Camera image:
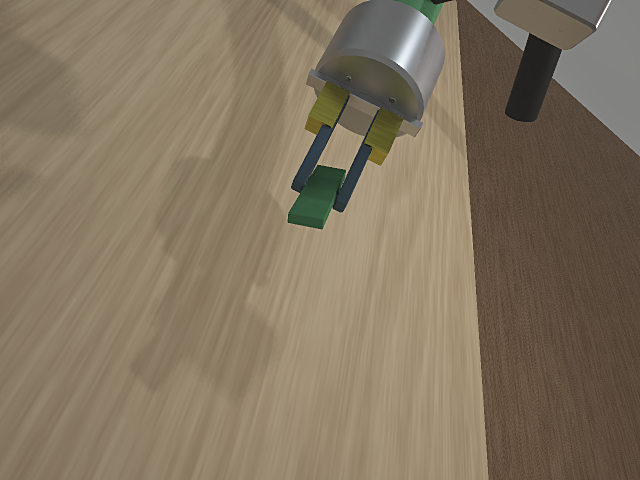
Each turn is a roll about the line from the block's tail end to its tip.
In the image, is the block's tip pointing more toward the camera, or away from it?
toward
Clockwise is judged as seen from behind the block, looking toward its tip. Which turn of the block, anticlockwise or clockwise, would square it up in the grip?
anticlockwise
